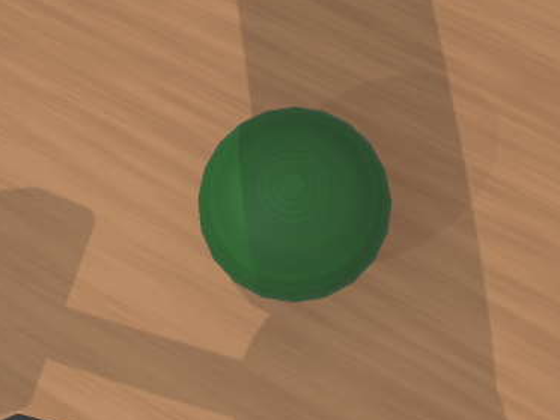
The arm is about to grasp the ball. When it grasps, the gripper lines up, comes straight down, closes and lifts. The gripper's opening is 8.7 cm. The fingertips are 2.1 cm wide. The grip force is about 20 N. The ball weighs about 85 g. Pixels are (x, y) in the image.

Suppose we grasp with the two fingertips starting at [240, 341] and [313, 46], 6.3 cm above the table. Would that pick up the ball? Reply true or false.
false
